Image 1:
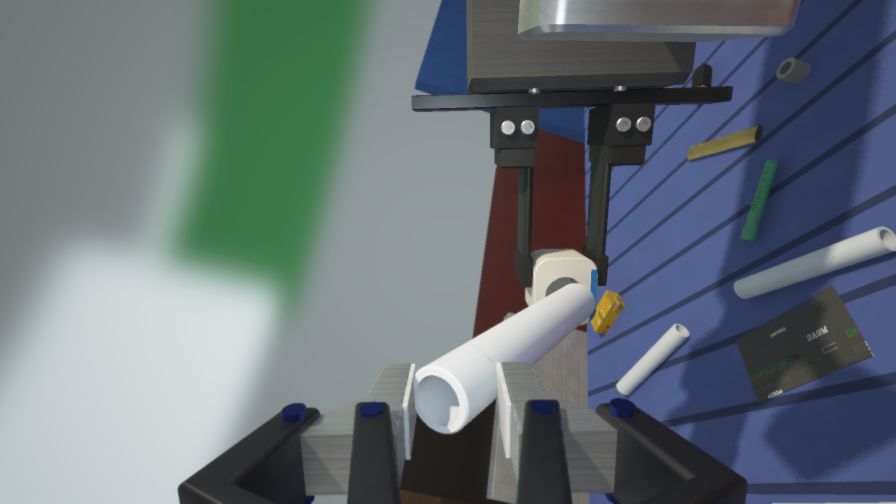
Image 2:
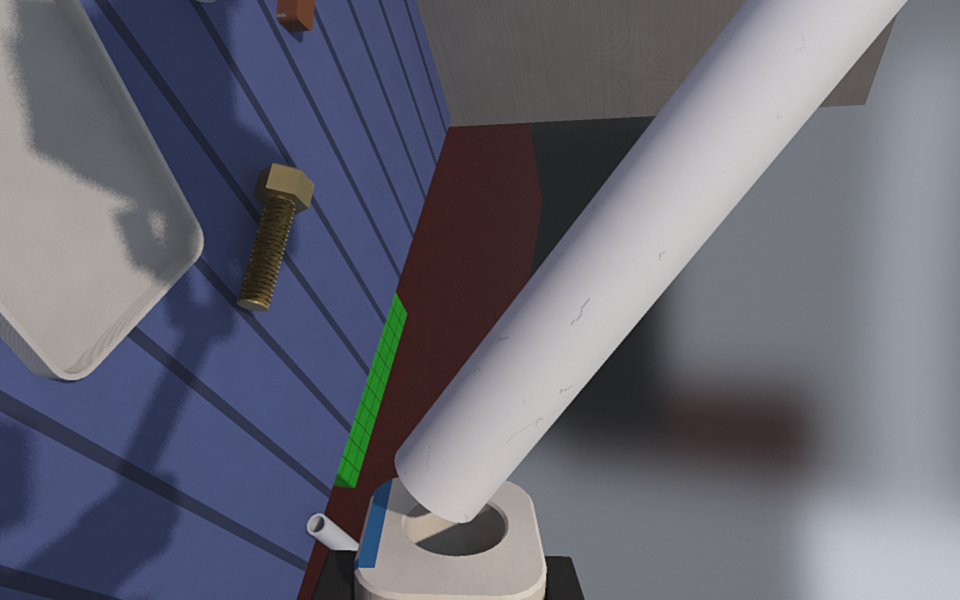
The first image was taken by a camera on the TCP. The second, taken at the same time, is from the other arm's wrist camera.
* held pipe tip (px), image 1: (575, 301)
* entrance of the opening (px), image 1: (564, 295)
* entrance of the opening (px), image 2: (455, 521)
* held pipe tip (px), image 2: (436, 482)
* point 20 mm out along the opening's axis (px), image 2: (460, 409)
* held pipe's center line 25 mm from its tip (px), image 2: (528, 367)
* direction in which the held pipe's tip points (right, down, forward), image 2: [-0.59, 0.78, 0.21]
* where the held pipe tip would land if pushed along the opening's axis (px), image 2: (435, 517)
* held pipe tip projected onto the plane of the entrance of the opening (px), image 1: (571, 297)
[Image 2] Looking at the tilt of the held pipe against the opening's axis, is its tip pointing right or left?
left
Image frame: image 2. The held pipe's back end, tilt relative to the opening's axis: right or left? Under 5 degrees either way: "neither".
right
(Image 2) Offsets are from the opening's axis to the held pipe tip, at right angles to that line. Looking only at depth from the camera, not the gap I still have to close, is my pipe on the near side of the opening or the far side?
It's on the far side.
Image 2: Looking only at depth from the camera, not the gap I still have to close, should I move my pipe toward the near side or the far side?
Toward the near side.
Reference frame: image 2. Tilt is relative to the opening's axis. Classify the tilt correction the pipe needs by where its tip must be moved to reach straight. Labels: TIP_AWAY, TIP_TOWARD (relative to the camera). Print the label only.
TIP_TOWARD
